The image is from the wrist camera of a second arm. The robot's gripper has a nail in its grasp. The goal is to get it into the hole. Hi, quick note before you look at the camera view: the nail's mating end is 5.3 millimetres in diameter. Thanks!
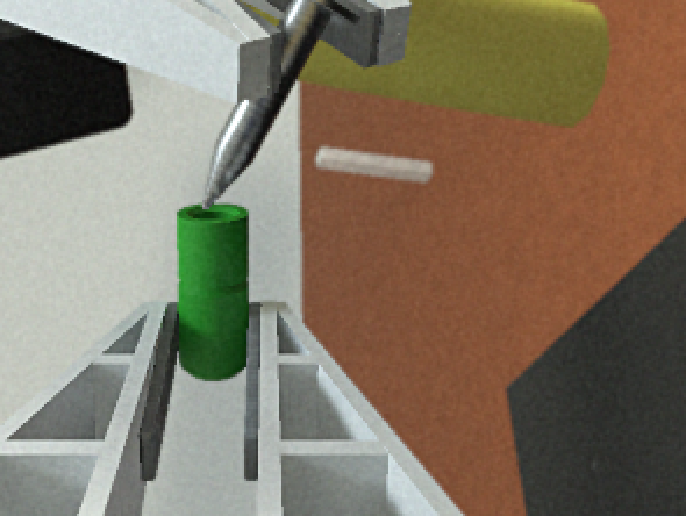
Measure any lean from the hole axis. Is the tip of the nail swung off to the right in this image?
No.

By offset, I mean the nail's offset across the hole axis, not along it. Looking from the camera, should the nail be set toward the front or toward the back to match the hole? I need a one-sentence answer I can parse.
It should be set toward the back.

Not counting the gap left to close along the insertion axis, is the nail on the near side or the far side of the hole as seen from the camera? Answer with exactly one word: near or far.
near

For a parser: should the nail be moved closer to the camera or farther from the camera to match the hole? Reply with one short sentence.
It should be moved farther from the camera.

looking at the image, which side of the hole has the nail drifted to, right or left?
left
